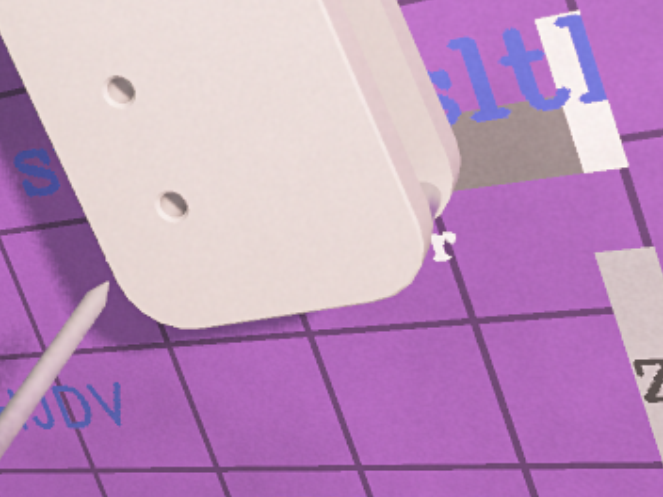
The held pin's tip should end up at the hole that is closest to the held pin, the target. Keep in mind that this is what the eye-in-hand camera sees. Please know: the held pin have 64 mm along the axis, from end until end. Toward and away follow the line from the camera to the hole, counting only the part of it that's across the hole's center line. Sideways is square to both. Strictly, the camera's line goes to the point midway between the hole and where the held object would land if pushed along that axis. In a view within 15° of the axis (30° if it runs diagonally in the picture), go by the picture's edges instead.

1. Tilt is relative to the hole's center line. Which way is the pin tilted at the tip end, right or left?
Left

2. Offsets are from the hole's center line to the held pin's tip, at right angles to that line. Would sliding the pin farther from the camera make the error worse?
Yes
